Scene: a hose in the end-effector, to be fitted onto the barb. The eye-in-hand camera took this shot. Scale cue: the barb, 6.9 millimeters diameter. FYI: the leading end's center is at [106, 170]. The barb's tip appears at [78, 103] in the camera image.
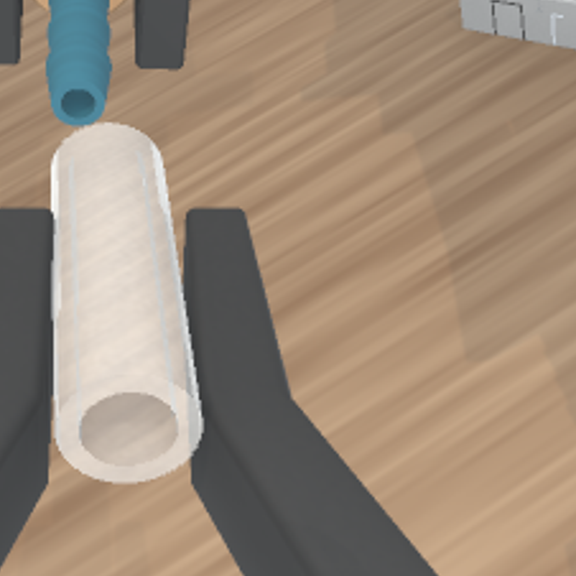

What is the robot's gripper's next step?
Tilt the hose's tail end 4 deg to the far side, pivoting on its leading end. Shift the hose 2.8 mm left and 2.1 mm to the near side. Then slide it straight on.
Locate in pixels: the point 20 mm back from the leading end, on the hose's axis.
[117, 296]
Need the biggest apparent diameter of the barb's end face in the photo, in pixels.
54
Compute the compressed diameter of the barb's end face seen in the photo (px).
46
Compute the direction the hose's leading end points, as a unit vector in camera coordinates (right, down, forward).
[-0.05, -0.60, 0.80]
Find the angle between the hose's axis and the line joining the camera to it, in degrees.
31
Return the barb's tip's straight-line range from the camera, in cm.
12.7 cm
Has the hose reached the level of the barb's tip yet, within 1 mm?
no
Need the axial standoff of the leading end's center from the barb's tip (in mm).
8.5
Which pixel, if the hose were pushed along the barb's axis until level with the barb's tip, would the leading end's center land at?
[105, 121]
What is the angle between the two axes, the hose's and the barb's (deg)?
5
